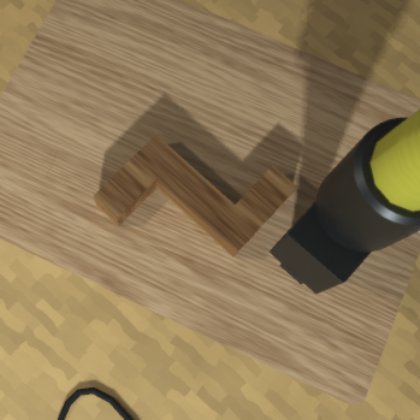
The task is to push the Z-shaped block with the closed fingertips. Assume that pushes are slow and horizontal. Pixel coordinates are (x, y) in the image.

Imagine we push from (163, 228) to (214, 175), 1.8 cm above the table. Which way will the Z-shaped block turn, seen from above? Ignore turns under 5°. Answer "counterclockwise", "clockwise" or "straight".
straight
